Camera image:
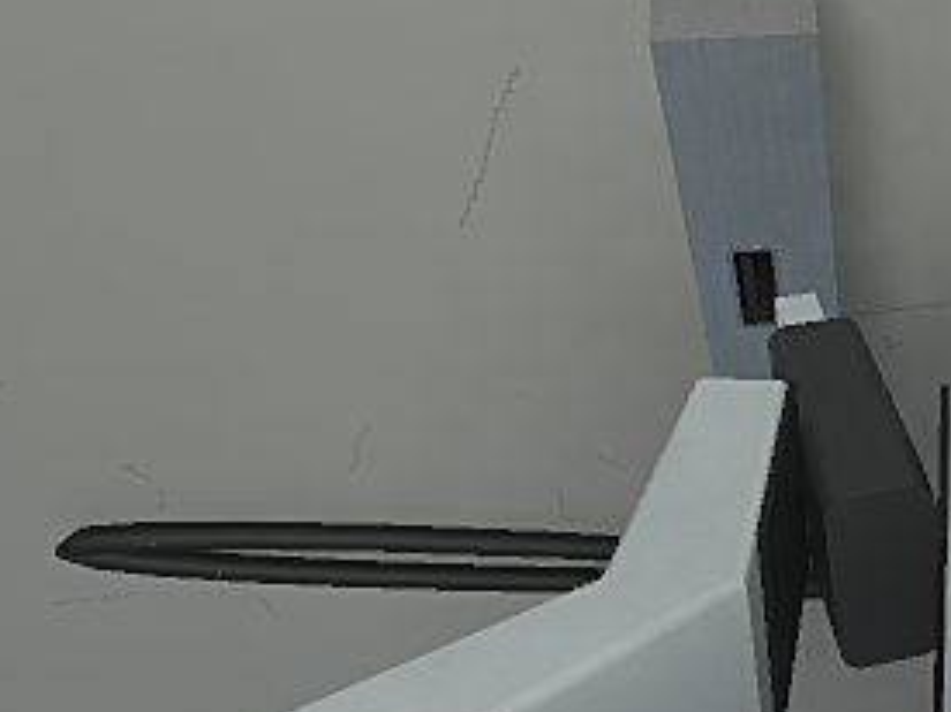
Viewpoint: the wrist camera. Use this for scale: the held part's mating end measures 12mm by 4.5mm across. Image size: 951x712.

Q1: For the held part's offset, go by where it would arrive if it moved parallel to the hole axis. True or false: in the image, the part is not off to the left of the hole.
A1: True
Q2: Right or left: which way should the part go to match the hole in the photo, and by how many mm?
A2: Left, 4.7 mm
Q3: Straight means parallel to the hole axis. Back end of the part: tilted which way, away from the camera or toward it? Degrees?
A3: Toward the camera, 19°
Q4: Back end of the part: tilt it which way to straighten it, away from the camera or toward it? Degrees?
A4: Away from the camera, 19°
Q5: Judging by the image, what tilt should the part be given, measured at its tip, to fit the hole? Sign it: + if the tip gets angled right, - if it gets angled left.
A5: 7°
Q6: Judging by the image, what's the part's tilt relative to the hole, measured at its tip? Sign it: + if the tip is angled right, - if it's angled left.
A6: -7°
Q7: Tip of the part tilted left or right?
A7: Left
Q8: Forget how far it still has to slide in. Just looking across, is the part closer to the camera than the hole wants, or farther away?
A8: closer
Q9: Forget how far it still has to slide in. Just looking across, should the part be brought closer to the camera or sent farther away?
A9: farther away
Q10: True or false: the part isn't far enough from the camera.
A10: True
